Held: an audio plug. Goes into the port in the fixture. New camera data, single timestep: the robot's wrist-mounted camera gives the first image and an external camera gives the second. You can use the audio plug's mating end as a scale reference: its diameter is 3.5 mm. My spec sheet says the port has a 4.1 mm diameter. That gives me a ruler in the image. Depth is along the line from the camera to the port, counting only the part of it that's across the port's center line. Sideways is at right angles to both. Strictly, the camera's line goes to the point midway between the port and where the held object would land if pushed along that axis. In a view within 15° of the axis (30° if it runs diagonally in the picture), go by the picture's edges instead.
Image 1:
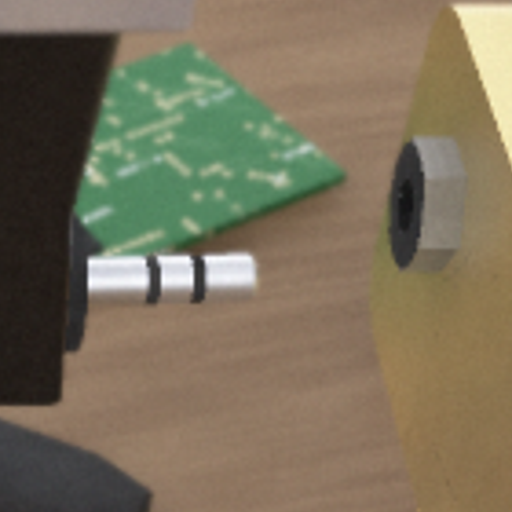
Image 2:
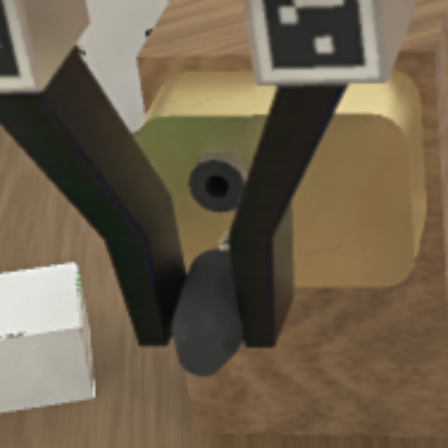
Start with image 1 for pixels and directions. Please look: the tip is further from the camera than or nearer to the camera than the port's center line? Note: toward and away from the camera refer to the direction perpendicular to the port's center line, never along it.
nearer
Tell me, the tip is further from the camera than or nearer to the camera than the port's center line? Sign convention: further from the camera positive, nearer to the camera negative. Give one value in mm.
-1.8
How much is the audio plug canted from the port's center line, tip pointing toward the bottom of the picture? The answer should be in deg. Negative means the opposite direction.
-1
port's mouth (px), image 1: (406, 205)
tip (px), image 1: (254, 278)
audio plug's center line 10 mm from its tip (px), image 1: (125, 281)
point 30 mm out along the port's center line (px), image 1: (16, 208)
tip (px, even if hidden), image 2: (232, 238)
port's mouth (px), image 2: (217, 186)
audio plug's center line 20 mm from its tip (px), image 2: (216, 298)
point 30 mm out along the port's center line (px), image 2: (175, 280)
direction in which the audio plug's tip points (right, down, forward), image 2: [0.09, -0.58, 0.81]
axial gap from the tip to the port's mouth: 11.9 mm
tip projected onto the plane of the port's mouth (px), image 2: (247, 203)
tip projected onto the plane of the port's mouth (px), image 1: (408, 276)
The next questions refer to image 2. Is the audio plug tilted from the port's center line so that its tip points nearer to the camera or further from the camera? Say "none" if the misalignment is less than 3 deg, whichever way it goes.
further
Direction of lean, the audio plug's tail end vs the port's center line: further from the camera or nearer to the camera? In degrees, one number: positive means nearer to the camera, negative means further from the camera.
5
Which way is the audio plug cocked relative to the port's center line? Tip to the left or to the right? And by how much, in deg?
3 deg left
